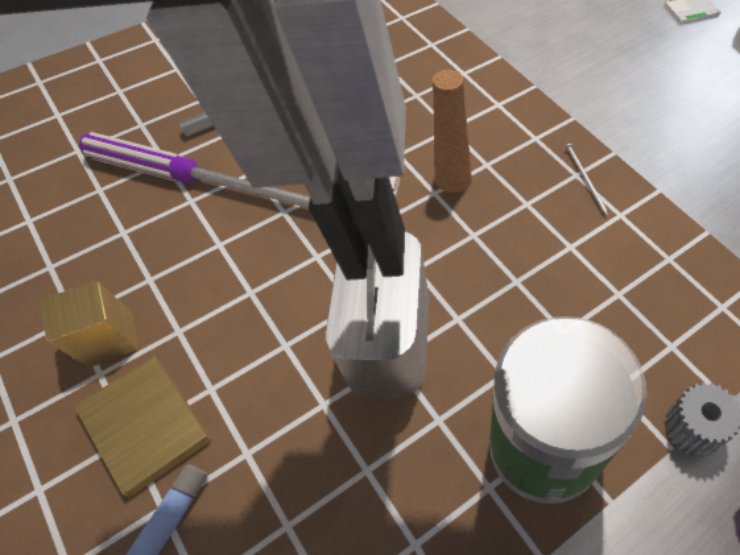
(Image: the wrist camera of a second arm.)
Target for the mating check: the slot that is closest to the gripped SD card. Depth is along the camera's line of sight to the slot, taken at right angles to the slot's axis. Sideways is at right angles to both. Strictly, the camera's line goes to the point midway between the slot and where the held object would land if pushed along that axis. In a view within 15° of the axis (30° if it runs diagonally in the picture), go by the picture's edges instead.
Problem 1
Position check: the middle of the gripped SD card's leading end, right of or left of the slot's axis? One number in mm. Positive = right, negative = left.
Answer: 2.2

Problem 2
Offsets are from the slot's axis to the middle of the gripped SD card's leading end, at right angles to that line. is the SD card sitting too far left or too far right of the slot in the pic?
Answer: too far right

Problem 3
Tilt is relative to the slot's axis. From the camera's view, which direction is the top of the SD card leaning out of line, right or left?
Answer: Right

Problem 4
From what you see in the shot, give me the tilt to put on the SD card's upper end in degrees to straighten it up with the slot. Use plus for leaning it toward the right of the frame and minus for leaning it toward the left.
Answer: -9°

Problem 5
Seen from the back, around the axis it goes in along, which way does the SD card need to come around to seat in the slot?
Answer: Clockwise
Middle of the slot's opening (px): (372, 313)
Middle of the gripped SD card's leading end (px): (371, 292)
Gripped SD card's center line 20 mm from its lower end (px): (372, 260)
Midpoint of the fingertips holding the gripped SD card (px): (376, 253)
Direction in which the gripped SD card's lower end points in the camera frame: [-0.20, 0.48, 0.85]
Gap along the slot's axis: 15.7 mm
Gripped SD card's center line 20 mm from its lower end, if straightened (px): (361, 260)
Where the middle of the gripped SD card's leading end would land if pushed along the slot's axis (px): (378, 313)
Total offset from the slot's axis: 2.4 mm
